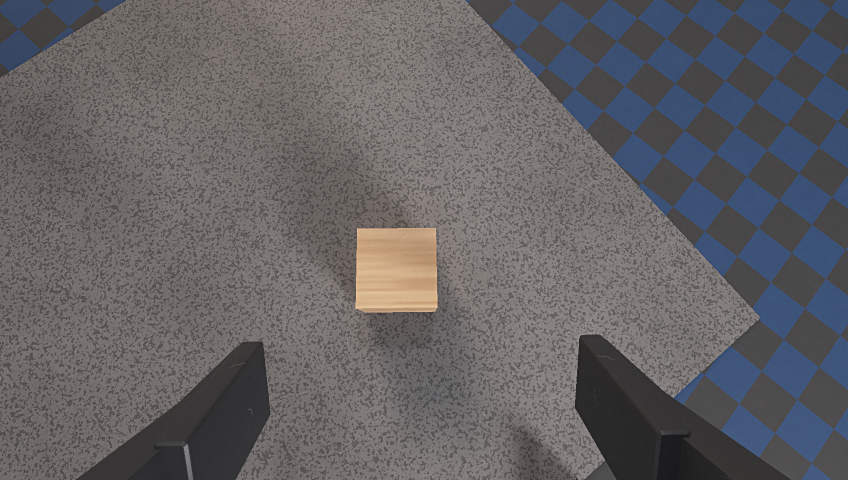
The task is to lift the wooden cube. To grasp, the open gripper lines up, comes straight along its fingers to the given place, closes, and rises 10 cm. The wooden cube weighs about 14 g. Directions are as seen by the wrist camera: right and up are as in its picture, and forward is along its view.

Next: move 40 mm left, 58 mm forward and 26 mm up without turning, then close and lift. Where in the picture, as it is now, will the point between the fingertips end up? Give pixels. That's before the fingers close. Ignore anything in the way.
[322, 265]

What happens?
A finger hits the wooden cube on the way in.

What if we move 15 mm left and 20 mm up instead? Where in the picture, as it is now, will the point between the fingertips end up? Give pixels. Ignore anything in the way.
[366, 301]

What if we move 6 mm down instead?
[422, 399]

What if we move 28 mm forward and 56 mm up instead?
[422, 179]

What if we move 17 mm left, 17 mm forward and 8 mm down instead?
[365, 383]
